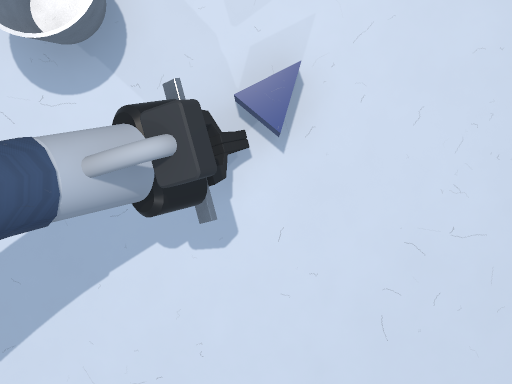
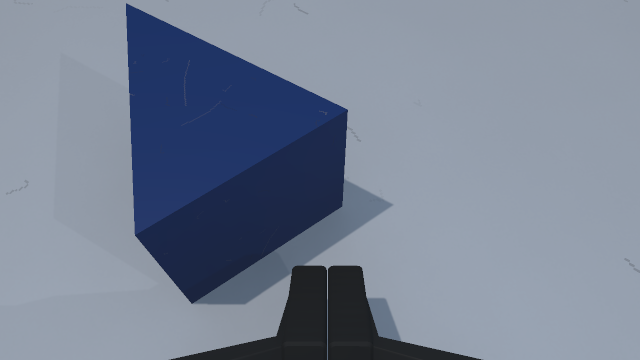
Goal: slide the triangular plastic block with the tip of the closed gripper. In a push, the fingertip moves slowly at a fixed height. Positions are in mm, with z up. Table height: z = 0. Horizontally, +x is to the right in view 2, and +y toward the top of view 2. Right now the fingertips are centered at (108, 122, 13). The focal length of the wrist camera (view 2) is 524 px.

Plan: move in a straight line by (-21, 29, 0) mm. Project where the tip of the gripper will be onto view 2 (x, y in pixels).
(240, 200)

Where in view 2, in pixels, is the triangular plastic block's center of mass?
(221, 161)

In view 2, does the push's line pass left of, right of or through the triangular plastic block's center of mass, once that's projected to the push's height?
Through it

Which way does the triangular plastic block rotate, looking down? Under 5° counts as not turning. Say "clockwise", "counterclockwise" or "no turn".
no turn
